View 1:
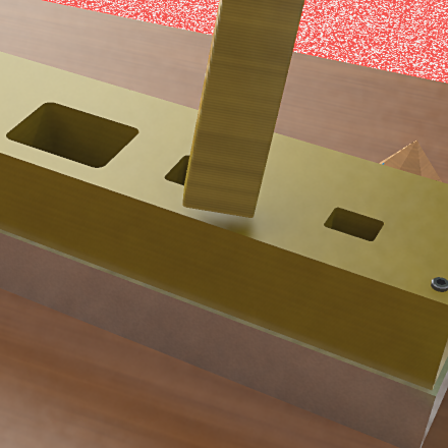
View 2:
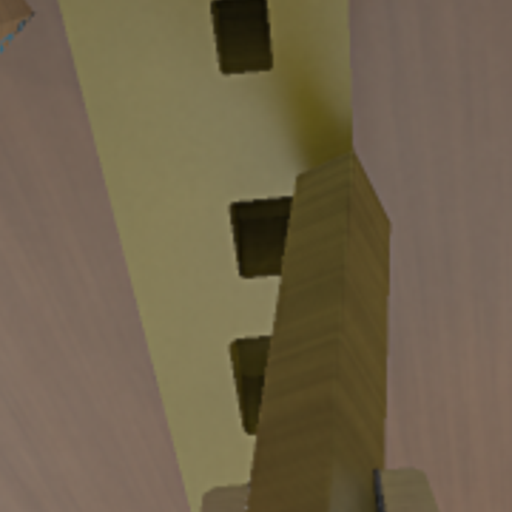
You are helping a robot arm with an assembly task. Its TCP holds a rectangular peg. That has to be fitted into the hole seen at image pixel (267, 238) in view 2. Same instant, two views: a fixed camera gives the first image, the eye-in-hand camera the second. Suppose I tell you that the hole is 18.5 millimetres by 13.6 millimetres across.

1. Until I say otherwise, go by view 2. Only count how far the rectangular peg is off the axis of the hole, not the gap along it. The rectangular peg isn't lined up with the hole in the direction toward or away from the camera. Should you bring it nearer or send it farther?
Farther
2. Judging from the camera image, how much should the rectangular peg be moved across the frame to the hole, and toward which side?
15.9 mm toward the left
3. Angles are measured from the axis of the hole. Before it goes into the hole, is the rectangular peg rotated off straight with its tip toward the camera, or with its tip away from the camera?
It's rotated with its tip away from the camera.
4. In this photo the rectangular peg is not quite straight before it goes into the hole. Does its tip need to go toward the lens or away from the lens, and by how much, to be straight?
Toward the lens, 3°
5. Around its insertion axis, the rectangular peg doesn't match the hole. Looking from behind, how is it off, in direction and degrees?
Counter-clockwise by 23°
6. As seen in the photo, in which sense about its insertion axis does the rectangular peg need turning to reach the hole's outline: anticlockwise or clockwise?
clockwise
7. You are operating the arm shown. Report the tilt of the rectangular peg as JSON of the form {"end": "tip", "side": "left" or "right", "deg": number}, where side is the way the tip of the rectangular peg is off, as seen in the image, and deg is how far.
{"end": "tip", "side": "right", "deg": 8}
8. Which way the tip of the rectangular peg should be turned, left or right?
It should be turned to the left.
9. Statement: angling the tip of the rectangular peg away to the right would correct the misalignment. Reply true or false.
false
